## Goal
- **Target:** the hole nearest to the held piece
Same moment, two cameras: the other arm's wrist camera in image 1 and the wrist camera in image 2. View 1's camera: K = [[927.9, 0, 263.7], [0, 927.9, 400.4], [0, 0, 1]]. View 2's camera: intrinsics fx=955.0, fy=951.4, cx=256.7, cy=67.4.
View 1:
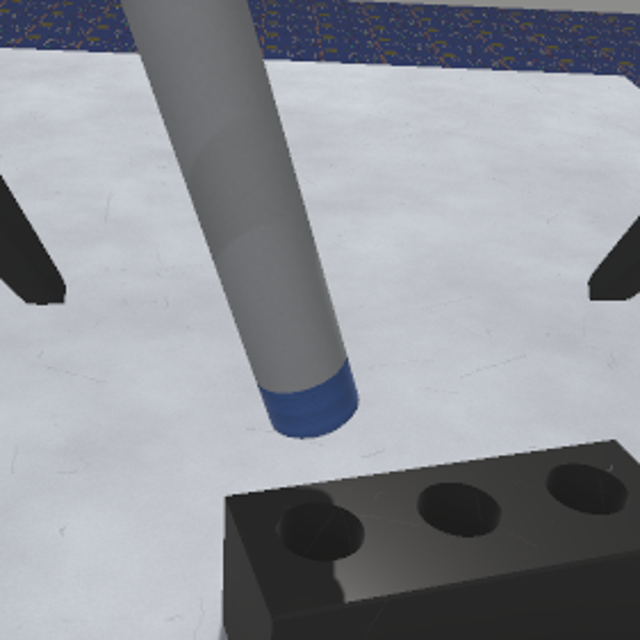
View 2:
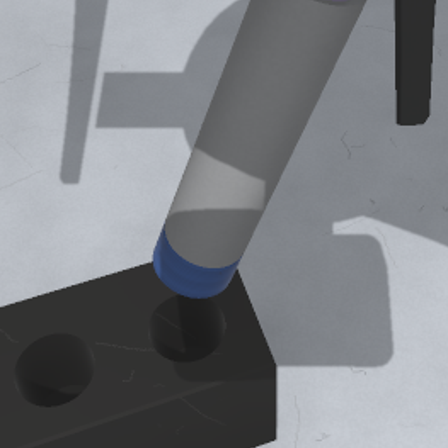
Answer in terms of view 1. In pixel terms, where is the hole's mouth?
(320, 530)

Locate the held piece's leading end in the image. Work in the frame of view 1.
(315, 413)

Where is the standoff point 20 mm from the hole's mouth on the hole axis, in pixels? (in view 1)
(329, 446)

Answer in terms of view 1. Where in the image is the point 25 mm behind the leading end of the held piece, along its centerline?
(277, 294)

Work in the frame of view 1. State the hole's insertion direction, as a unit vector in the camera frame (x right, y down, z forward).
[-0.04, 0.84, 0.55]

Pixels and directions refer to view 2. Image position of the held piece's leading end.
(191, 265)

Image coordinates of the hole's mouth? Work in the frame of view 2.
(186, 326)

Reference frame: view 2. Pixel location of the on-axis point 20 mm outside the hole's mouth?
(179, 275)

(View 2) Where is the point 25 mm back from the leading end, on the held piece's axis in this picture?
(226, 185)

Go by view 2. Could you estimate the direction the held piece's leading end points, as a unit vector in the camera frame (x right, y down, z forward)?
[-0.30, 0.72, 0.63]

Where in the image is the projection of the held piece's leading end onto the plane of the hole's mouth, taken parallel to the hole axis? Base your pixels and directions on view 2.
(199, 333)

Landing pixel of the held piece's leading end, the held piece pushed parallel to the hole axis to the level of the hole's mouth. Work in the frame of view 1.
(306, 523)

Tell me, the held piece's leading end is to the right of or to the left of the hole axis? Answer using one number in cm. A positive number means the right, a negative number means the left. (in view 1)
-0.29

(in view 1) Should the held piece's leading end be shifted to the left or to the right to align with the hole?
right

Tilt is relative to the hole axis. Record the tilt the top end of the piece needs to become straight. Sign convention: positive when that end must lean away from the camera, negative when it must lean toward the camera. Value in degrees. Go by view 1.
4°

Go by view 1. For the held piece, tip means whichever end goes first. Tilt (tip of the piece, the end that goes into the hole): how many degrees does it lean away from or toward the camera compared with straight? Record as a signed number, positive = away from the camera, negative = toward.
4°

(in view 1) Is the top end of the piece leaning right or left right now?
Left

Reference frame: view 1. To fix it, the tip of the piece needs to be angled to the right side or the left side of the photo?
It needs to be angled to the left side.

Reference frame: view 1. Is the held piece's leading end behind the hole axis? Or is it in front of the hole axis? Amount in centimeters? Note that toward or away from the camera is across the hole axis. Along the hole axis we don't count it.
0.16 cm behind

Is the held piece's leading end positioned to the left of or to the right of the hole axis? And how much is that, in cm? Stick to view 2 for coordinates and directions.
0.26 cm right

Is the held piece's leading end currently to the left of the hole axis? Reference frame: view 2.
no
